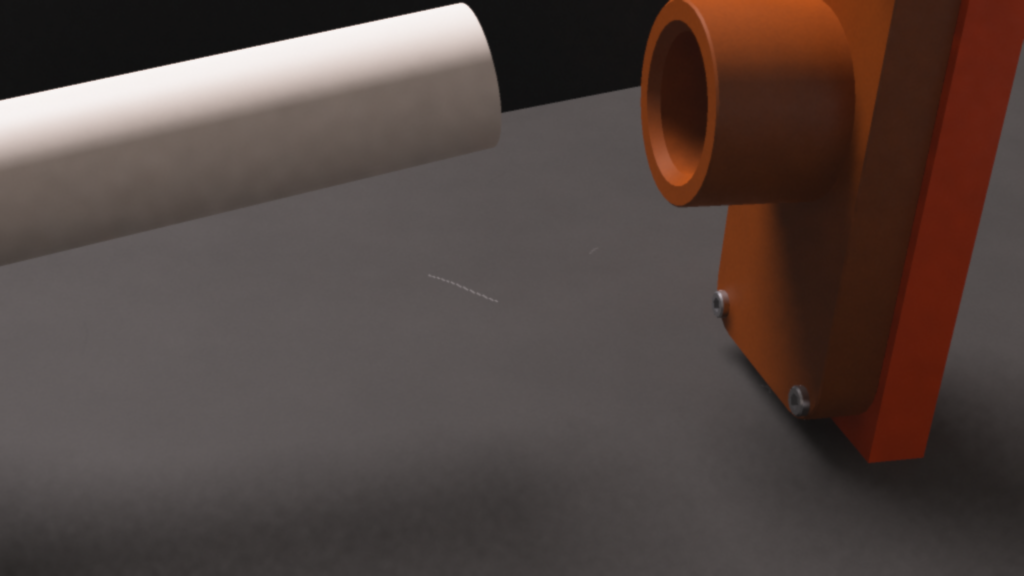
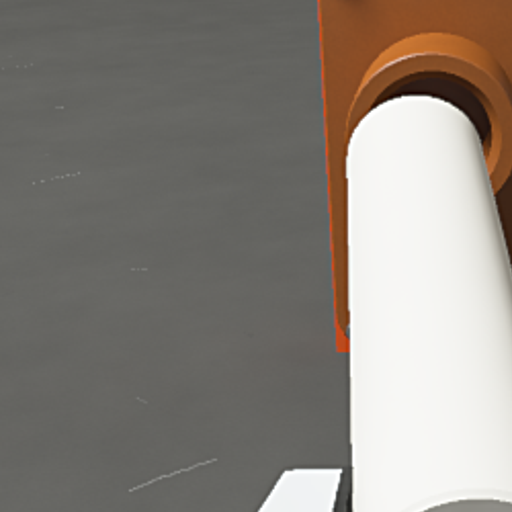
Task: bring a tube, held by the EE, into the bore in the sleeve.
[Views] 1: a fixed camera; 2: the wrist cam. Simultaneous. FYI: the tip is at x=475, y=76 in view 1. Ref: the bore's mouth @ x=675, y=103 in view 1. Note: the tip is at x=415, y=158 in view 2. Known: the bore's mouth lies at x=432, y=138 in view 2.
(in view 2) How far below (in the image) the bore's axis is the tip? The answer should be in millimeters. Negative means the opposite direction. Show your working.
Tip at x=415, y=158, bore at x=432, y=138
Gap along the axis ≈ 37.6 mm
Pushed straight in, it lands at x=423, y=114
Its miss has a component of 23.7 px toward the top of the picture
Scale that way ≈ 4.46 px/mm
Offset = 23.7 / 4.46 = 5.3 mm
Final answer: -5.3

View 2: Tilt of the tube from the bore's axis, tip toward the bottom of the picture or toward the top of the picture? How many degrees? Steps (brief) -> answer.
Tip at x=415, y=158
50 mm back along its center line: x=432, y=292
If it were straight, that would be at x=399, y=242
The difference has a component of 52.1 px toward the bottom of the picture
At about 6.16 px/mm, that's 52.1 / 6.16 = 8.5 mm
Its rear end leans asin(8.5 / 50) = 10° that way, so its tip points toward the top of the picture
Final answer: 10° up

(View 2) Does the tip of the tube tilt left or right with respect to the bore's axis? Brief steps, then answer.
Tip at x=415, y=158
50 mm back along its center line: x=432, y=292
If it were straight, that would be at x=399, y=242
The difference has a component of 32.3 px right
At about 6.47 px/mm, that's 32.3 / 6.47 = 5.0 mm
Its rear end leans asin(5.0 / 50) = 6° that way, so its tip points left
Final answer: left
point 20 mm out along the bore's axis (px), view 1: x=571, y=106
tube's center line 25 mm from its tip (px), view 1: x=338, y=107
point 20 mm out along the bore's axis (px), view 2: x=428, y=162
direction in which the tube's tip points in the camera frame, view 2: [-0.10, -0.36, 0.93]
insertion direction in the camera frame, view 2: [0.00, -0.20, 0.98]
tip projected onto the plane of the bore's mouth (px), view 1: x=675, y=72

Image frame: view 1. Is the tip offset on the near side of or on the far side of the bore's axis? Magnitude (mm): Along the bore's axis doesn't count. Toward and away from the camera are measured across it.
0.2 mm to the near side

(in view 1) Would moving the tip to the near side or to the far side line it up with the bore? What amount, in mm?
0.2 mm to the far side
